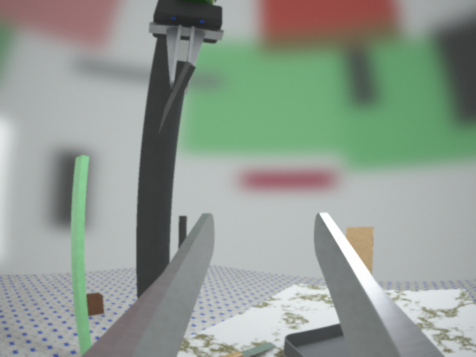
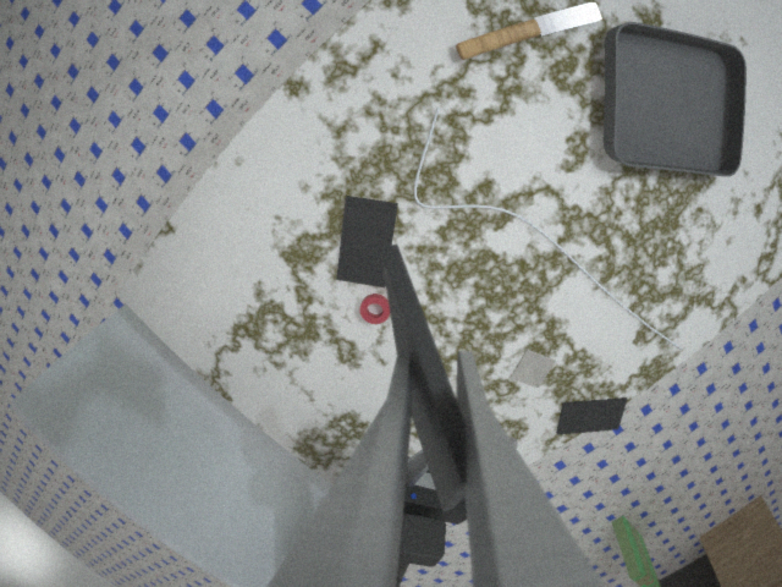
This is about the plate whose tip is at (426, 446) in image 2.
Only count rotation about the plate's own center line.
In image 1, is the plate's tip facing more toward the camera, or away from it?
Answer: Toward
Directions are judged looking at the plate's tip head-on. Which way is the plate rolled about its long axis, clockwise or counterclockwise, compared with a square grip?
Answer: Clockwise
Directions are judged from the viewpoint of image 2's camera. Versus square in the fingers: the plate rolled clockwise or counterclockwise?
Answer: Counterclockwise
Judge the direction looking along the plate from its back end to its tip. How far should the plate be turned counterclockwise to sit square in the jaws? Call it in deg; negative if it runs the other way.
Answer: -18
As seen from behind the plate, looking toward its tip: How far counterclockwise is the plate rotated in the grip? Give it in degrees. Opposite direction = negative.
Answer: 18
